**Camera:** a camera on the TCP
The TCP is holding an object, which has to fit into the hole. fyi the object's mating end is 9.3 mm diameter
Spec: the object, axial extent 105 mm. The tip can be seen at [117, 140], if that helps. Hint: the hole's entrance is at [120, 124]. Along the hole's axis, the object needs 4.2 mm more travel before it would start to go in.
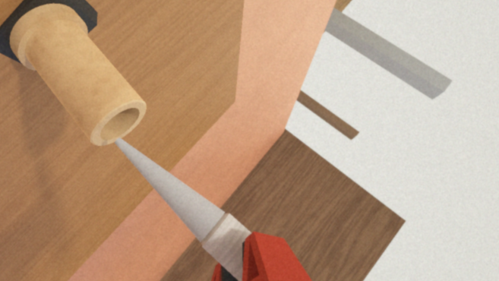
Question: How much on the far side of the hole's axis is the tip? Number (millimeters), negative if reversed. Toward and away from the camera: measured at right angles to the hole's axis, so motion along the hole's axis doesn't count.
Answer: -2.3
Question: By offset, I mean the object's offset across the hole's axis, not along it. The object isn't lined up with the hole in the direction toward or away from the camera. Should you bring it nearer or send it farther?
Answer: Farther
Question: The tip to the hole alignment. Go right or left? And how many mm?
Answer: 3.3 mm right
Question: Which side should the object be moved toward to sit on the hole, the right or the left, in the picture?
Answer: right
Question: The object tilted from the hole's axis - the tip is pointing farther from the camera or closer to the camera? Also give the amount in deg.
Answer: 3.7 degrees closer
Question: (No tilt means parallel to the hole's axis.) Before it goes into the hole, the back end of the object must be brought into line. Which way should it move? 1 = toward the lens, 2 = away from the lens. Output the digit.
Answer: 1
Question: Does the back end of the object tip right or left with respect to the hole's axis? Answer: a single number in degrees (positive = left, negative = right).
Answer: -8.5
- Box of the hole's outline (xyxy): [100, 107, 139, 140]
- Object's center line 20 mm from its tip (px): [173, 190]
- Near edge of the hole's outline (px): [114, 116]
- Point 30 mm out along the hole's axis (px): [189, 208]
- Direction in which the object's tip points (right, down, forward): [-0.76, -0.63, 0.18]
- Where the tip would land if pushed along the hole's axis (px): [108, 129]
